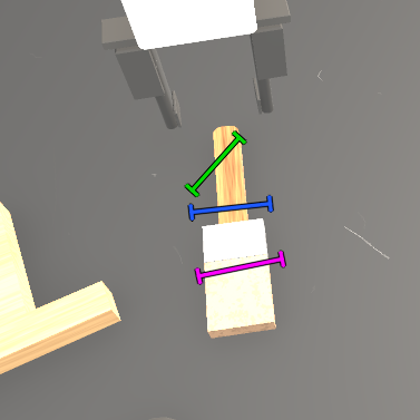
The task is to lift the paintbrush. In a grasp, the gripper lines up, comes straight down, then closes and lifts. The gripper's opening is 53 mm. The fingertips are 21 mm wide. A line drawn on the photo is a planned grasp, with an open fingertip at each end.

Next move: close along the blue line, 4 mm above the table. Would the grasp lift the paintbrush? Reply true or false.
true
